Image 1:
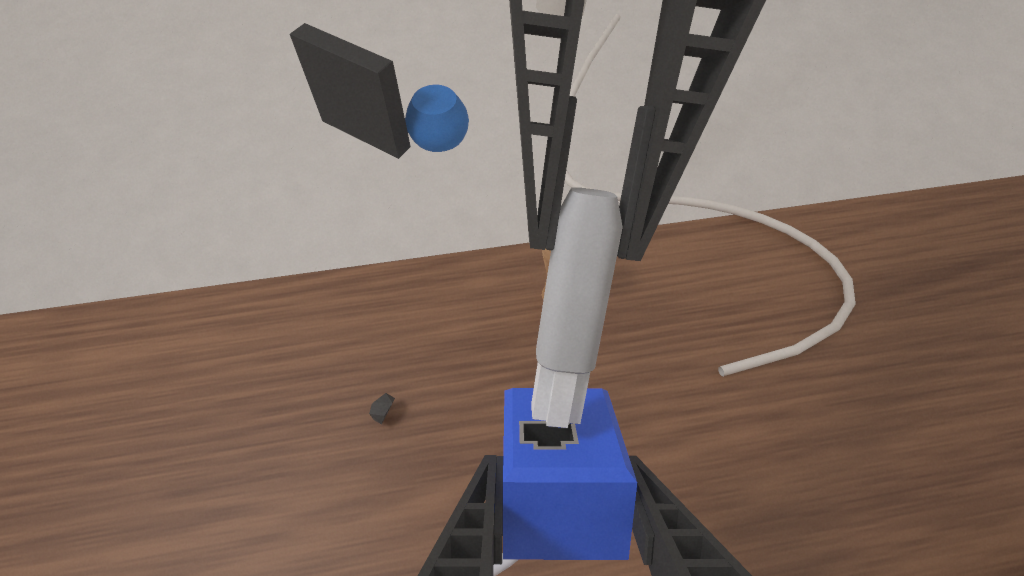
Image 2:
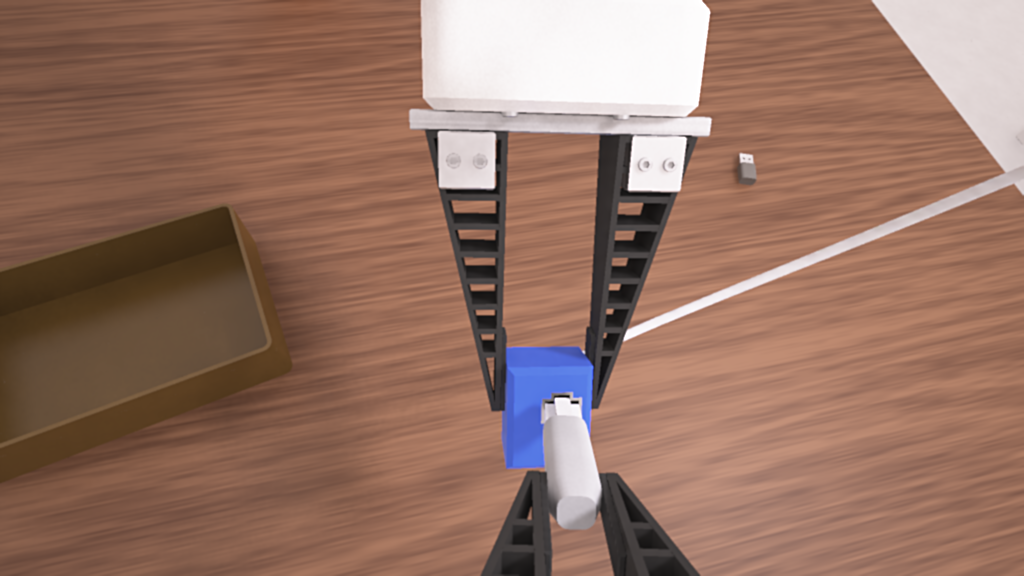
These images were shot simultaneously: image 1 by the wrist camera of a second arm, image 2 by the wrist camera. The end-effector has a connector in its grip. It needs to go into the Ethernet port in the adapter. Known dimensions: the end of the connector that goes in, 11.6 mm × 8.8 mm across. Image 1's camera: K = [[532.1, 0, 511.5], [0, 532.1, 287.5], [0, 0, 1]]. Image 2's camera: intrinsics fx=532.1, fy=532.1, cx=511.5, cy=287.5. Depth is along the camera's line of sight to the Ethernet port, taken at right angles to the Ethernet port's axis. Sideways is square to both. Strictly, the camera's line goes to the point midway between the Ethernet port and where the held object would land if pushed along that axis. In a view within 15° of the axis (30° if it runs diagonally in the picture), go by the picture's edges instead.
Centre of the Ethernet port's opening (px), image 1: (548, 432)
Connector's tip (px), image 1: (555, 414)
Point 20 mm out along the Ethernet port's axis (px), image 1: (550, 362)
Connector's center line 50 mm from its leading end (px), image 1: (589, 214)
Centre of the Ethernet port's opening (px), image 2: (561, 410)
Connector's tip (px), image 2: (561, 412)
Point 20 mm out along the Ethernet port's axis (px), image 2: (572, 436)
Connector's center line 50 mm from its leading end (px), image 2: (574, 500)
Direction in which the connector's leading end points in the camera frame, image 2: [0.02, -0.22, 0.98]
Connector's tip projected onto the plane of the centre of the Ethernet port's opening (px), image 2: (558, 404)
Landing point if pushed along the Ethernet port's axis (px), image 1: (554, 437)
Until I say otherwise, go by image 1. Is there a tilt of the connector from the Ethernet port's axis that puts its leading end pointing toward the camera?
Yes
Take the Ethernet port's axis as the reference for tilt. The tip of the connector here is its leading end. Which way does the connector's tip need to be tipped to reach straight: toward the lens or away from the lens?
Away from the lens, by 2°.
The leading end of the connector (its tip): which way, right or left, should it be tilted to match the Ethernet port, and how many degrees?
Right, 6°
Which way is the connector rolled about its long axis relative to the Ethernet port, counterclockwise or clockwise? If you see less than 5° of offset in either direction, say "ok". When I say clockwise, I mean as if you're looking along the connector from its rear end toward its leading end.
ok
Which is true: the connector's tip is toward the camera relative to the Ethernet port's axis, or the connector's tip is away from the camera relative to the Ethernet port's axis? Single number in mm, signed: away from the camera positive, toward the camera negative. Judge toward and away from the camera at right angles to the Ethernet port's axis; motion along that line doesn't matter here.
-2.2
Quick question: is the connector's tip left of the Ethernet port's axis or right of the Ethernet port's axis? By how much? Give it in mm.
Right, 1.6 mm
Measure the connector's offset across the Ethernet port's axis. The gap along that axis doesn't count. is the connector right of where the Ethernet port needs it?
yes
